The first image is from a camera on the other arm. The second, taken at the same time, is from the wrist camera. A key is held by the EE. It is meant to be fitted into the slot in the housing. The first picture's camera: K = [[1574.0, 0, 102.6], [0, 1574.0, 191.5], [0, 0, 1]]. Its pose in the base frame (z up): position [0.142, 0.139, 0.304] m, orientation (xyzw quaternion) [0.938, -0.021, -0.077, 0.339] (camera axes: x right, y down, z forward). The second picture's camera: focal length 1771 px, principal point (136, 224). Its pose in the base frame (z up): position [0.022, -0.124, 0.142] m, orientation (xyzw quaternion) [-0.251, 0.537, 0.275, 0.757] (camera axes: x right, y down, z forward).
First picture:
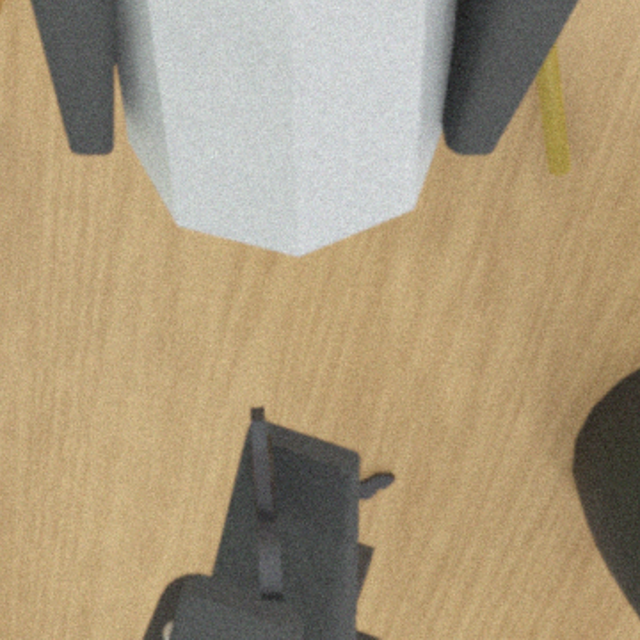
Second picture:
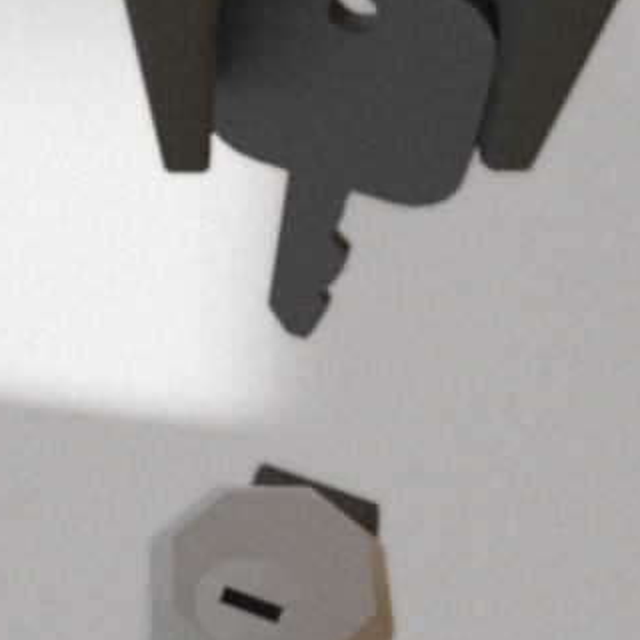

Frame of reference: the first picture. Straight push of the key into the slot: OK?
Yes. It's lined up and straight, so guide it straight in.
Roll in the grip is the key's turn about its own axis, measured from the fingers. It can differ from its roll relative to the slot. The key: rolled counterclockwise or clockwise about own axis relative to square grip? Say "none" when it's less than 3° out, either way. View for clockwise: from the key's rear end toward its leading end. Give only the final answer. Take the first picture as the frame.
Clockwise
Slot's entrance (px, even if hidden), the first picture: (237, 156)
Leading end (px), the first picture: (257, 413)
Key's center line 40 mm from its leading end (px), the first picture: (270, 562)
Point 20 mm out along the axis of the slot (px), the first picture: (246, 277)
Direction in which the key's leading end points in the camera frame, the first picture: [-0.12, -0.63, -0.77]
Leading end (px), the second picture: (299, 330)
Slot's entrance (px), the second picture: (251, 604)
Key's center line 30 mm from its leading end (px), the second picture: (341, 91)
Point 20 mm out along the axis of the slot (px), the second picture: (269, 503)
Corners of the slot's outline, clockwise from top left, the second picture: (225, 585), (284, 607), (277, 624), (217, 602)
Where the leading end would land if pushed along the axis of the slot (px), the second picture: (249, 604)
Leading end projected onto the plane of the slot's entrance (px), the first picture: (237, 158)
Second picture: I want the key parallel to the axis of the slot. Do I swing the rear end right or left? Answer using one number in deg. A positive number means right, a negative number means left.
0
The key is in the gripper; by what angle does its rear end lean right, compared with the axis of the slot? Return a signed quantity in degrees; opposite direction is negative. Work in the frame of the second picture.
0
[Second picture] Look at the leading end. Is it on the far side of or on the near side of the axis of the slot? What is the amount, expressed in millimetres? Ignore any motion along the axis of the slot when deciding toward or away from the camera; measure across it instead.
0.0 mm
